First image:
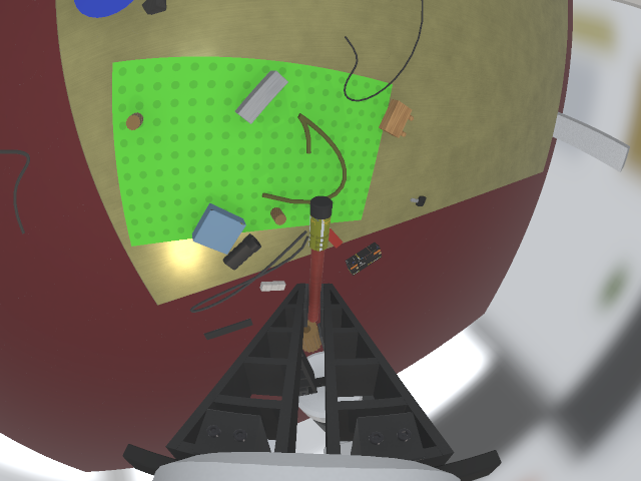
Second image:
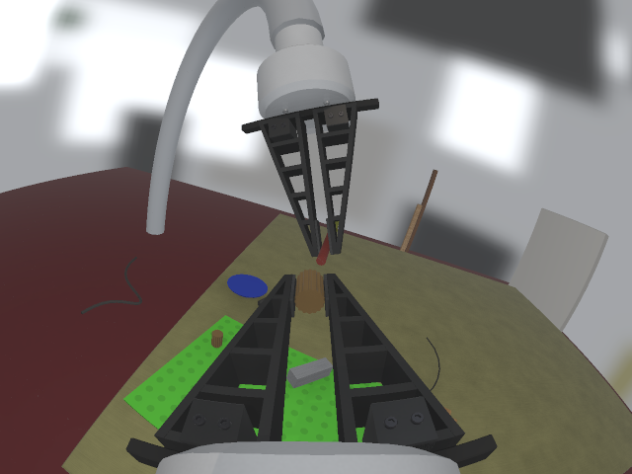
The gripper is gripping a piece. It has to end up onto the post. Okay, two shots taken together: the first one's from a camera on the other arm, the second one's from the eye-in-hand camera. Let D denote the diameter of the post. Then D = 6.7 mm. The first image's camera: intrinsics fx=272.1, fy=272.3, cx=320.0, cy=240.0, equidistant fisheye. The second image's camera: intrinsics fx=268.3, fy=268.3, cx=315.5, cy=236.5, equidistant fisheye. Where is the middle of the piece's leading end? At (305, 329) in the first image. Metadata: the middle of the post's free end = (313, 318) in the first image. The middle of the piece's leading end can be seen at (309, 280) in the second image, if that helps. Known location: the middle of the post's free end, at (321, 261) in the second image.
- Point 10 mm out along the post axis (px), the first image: (312, 326)
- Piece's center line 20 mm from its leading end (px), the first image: (310, 341)
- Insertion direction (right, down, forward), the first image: [0.06, -0.76, -0.65]
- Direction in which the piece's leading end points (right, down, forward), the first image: [-0.13, -0.73, -0.67]
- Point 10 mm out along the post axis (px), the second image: (318, 267)
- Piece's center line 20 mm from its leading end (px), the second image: (309, 298)
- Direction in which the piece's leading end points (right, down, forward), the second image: [-0.01, -0.36, 0.93]
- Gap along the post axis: 20.3 mm
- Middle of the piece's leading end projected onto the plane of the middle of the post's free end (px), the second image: (315, 266)
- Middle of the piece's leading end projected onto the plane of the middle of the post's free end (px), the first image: (306, 313)
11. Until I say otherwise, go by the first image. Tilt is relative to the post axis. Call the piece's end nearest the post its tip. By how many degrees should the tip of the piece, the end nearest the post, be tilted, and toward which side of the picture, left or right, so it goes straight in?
11° to the right
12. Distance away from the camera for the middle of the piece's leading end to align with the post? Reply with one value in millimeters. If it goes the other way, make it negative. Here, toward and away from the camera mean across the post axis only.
-3.4
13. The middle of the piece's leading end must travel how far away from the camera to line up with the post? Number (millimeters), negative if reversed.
-3.4
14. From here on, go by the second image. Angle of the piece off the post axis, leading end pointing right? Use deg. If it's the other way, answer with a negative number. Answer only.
-10
